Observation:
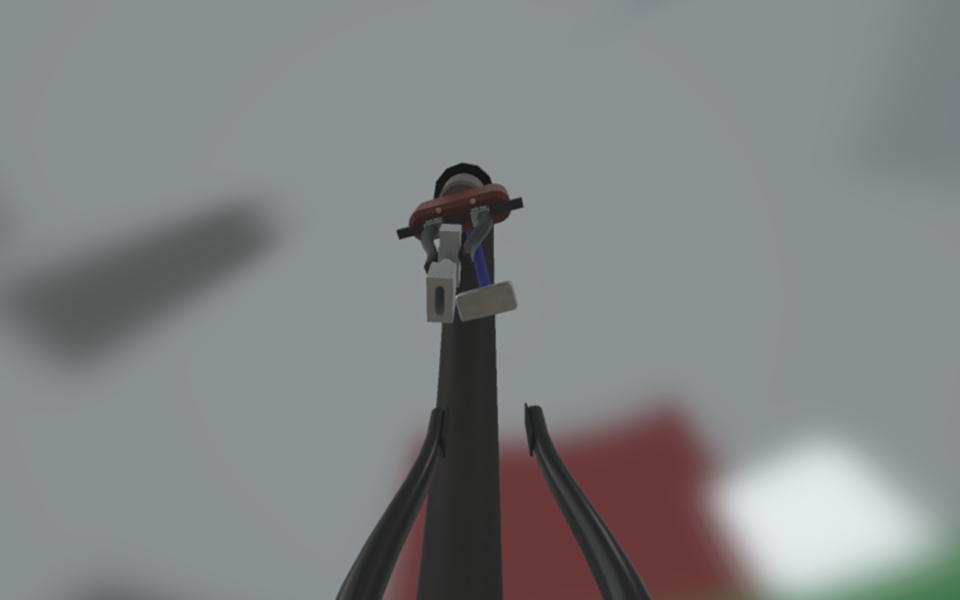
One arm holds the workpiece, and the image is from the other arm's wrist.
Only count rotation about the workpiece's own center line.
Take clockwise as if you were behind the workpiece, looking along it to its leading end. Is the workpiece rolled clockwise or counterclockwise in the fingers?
counterclockwise
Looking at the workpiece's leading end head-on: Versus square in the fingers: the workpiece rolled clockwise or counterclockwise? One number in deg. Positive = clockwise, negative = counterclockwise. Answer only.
+17.6
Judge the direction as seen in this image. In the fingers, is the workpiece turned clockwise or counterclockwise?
clockwise
